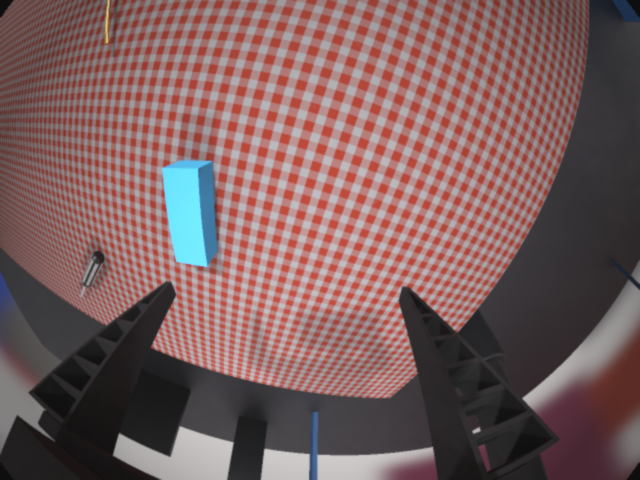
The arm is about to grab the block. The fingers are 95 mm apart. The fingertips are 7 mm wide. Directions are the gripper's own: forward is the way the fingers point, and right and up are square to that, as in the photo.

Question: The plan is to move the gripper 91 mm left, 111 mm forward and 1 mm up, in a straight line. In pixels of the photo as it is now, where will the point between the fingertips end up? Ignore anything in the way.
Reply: (195, 200)

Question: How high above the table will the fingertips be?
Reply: -18 mm

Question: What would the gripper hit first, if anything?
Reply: The table

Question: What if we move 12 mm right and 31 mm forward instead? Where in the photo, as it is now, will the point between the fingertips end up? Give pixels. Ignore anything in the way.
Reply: (311, 252)

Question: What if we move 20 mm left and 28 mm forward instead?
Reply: (246, 254)

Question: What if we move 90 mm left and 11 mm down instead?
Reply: (120, 297)

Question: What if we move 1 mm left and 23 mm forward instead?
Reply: (283, 261)

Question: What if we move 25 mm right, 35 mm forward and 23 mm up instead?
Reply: (339, 206)

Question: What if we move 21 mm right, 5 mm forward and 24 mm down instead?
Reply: (330, 325)

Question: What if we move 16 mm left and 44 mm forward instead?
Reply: (261, 239)

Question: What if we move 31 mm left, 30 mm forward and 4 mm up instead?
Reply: (225, 246)
